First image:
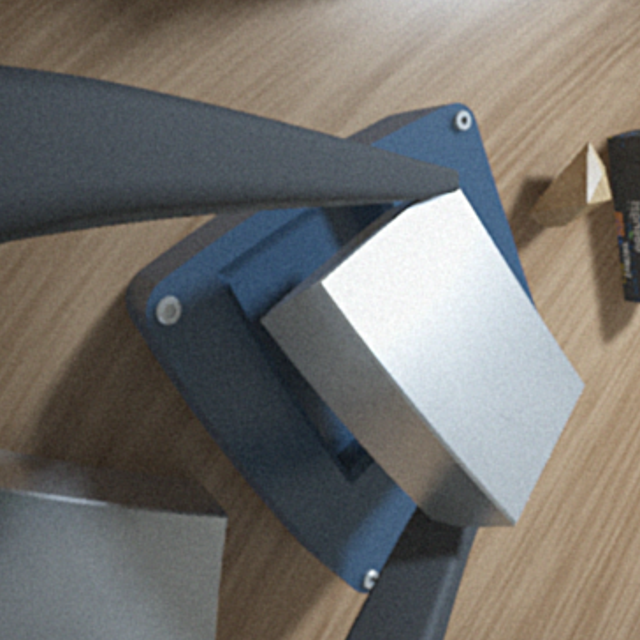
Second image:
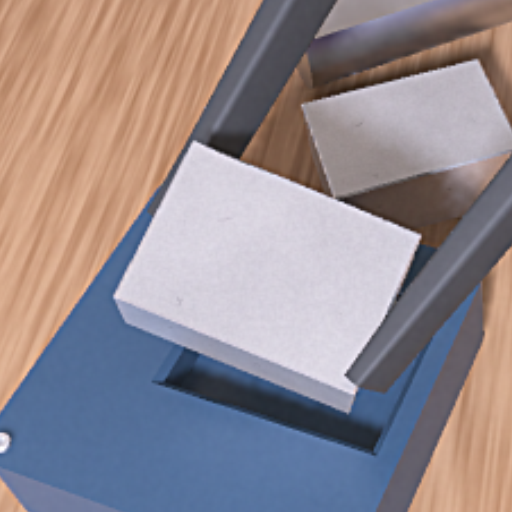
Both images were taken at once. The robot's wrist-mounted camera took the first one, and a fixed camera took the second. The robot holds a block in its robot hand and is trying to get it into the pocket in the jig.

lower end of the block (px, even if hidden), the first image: x=404, y=368
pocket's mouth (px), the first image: x=357, y=330
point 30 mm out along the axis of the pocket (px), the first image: x=435, y=352
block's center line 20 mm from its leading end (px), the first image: x=464, y=348
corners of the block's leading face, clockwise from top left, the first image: x=263, y=321, x=382, y=218, x=510, y=401, x=438, y=524
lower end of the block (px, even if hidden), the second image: x=272, y=293
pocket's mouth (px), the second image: x=301, y=344
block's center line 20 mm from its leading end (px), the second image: x=272, y=269
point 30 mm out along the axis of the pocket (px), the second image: x=282, y=275
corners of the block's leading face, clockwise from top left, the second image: x=200, y=180, x=408, y=266, x=347, y=410, x=129, y=322
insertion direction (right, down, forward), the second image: [0.03, 0.59, 0.80]
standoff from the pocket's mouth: 17.5 mm
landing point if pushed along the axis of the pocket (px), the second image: x=284, y=332
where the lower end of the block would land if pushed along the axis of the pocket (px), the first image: x=362, y=354
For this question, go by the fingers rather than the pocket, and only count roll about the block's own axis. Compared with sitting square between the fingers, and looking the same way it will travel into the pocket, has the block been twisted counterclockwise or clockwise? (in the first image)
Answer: counterclockwise
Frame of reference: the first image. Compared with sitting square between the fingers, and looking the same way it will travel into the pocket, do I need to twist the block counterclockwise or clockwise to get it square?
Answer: clockwise
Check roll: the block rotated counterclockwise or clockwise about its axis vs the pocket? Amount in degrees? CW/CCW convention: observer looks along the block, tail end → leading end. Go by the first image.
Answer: counterclockwise, 1.2°
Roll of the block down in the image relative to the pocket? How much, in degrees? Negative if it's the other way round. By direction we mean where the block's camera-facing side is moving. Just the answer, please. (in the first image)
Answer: 1.2
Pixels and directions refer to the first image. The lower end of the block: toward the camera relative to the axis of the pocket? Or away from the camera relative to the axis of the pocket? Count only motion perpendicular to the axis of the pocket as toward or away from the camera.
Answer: away
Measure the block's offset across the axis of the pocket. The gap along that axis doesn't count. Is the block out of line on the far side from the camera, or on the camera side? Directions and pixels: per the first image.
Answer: On the far side from the camera, 3.4 mm.
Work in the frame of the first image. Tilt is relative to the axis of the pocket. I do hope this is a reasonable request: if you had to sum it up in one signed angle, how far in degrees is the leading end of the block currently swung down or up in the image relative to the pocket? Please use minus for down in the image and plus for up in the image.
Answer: -21.8°
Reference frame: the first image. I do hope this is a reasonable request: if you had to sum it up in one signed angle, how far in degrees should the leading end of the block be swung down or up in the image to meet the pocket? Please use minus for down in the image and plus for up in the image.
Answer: +21.8°
